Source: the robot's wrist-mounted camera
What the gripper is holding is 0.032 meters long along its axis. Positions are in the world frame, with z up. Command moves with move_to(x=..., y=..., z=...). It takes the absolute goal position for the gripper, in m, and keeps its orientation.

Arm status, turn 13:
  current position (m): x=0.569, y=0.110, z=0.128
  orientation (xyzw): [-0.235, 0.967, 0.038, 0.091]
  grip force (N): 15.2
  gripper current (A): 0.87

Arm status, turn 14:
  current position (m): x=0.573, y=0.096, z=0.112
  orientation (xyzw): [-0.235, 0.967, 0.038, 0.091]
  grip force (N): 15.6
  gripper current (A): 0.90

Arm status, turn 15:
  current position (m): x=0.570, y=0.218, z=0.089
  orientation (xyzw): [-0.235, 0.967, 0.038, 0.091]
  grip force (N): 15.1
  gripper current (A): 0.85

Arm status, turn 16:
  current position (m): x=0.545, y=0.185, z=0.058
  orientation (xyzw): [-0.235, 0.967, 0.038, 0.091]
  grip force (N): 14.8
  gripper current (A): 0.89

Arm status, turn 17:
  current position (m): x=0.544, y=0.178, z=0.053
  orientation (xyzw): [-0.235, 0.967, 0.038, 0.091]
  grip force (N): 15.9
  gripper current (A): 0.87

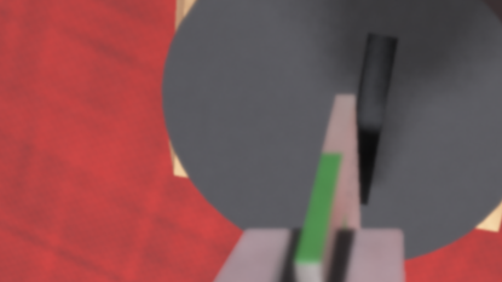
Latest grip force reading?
15.9 N

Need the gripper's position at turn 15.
x=0.570, y=0.218, z=0.089

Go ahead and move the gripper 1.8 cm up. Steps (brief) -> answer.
Now at x=0.544, y=0.178, z=0.053
Move by x=0.000, y=0.000, z=0.018
x: 0.544 + 0.000 = 0.544
y: 0.178 + 0.000 = 0.178
z: 0.053 + 0.018 = 0.071
=> move_to(x=0.544, y=0.178, z=0.071)
